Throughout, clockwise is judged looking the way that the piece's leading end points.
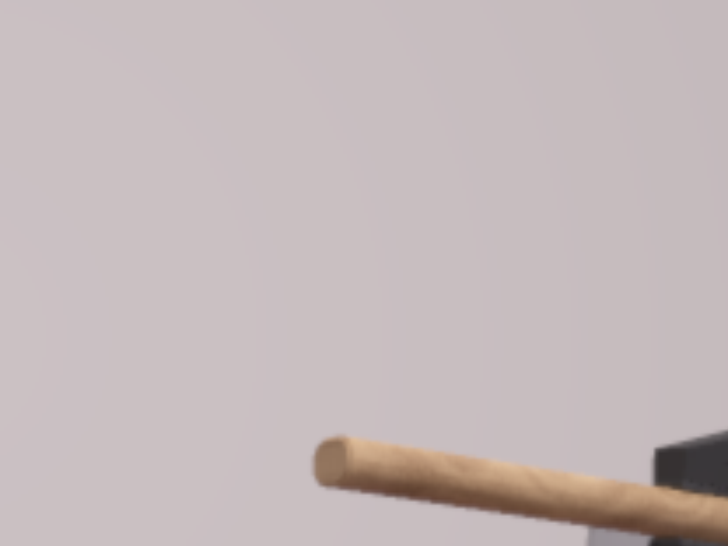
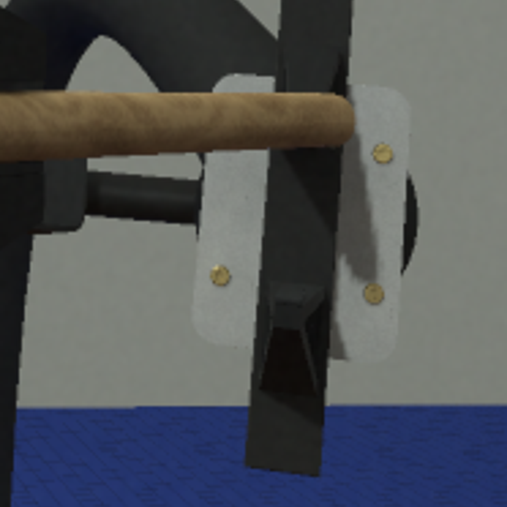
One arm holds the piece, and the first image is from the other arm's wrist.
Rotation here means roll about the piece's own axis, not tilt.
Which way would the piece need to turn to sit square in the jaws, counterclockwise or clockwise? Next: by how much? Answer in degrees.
counterclockwise, 4 deg
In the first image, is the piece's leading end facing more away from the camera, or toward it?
toward
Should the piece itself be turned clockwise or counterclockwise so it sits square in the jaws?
counterclockwise
